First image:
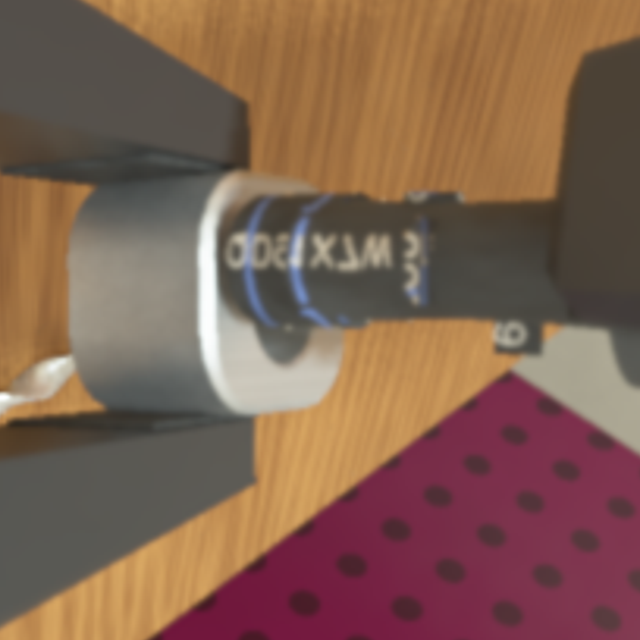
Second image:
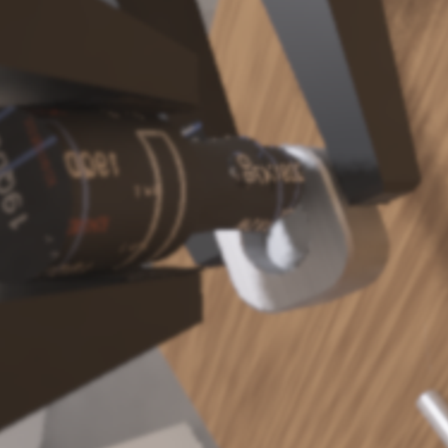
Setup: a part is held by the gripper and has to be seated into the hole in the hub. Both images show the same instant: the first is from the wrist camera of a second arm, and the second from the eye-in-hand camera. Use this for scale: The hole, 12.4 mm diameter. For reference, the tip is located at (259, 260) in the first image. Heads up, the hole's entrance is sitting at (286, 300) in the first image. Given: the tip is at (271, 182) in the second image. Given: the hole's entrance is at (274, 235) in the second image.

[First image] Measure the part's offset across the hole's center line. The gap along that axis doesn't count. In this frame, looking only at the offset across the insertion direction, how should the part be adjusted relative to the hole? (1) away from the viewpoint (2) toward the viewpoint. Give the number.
1
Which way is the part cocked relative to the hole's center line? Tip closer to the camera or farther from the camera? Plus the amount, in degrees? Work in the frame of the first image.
closer, 1°
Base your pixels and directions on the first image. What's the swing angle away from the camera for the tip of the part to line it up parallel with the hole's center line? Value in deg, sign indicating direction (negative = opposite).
1
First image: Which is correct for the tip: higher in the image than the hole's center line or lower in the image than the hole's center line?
higher
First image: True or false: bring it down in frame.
True
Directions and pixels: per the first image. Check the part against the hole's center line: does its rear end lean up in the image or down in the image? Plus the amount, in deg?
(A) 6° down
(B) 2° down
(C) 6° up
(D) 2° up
B
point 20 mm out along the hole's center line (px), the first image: (478, 294)
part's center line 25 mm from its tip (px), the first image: (519, 261)
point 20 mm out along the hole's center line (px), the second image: (210, 239)
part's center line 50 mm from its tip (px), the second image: (66, 192)
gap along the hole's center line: 1.8 mm
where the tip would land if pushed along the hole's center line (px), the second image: (276, 183)
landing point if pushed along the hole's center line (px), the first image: (243, 261)
